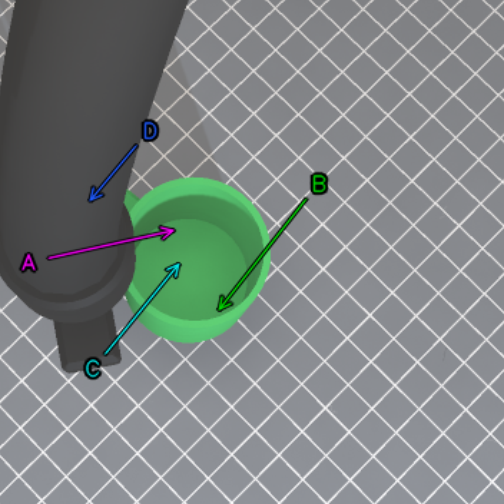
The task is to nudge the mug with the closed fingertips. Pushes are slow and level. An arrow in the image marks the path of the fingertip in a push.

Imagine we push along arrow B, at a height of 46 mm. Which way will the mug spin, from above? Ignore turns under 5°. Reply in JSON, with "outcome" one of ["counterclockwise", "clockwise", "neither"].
{"outcome": "clockwise"}
